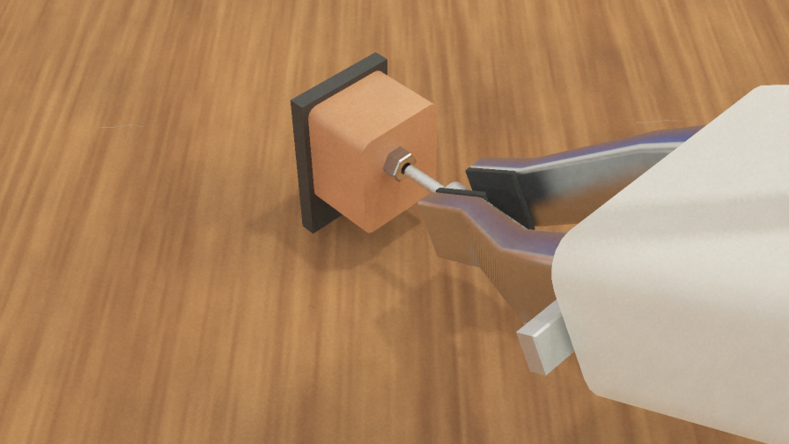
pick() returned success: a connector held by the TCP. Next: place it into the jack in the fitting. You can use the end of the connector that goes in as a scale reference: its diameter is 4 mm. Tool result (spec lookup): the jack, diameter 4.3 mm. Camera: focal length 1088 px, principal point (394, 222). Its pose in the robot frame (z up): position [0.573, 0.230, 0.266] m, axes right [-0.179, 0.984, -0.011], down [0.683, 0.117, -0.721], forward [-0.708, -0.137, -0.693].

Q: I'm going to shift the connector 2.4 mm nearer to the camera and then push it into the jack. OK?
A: Not yet. That move goes the wrong way. Move the connector 2.4 mm further from the camera. Then push it straight in.

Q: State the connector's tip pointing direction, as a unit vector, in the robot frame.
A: [-0.58, -0.81, 0.00]

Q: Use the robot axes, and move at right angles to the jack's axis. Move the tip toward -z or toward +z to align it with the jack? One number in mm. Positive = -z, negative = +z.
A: 1.8

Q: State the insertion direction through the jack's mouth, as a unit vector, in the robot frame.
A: [-0.58, -0.81, 0.00]

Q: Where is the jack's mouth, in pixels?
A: (405, 168)

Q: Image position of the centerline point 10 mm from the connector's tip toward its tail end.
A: (430, 184)

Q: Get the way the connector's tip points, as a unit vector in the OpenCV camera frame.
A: [-0.69, -0.49, 0.52]

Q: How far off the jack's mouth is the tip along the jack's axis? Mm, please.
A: 2.4 mm

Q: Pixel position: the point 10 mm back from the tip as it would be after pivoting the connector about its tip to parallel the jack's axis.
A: (430, 184)

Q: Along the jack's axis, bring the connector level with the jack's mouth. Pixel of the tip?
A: (402, 166)
